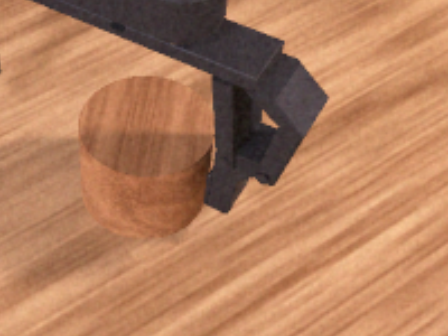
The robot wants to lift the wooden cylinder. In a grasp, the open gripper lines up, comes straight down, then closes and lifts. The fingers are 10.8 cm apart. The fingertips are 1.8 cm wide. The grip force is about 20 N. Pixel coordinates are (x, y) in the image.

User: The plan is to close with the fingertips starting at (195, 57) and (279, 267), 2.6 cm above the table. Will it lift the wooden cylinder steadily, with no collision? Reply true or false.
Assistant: false
